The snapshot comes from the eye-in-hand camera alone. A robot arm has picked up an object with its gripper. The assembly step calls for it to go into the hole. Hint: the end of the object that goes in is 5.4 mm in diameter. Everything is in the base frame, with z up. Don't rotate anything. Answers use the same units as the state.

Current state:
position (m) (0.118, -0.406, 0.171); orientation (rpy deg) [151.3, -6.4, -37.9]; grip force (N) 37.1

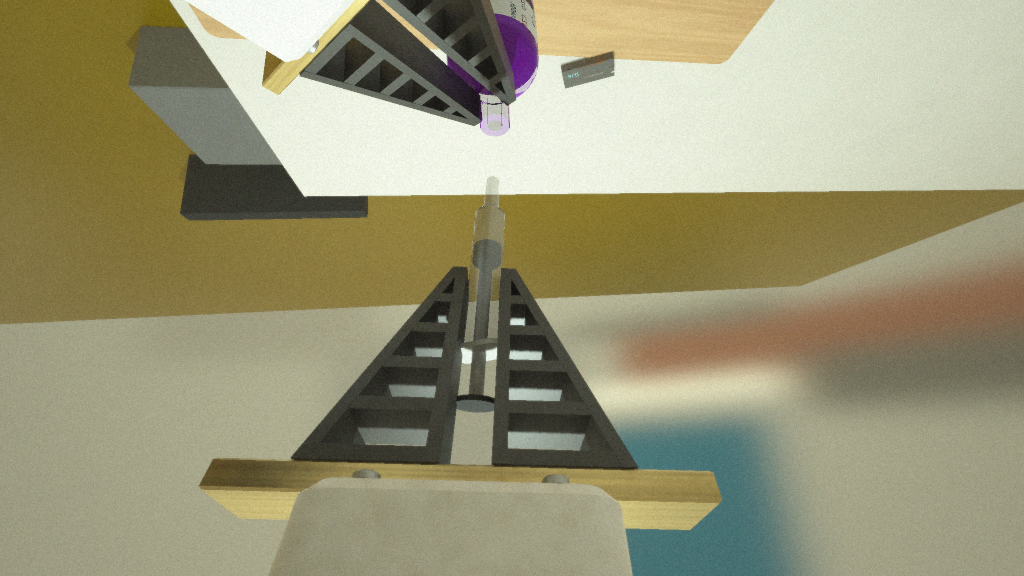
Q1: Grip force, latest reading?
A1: 37.1 N
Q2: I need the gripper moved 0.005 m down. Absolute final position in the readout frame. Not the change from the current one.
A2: (0.118, -0.406, 0.166)
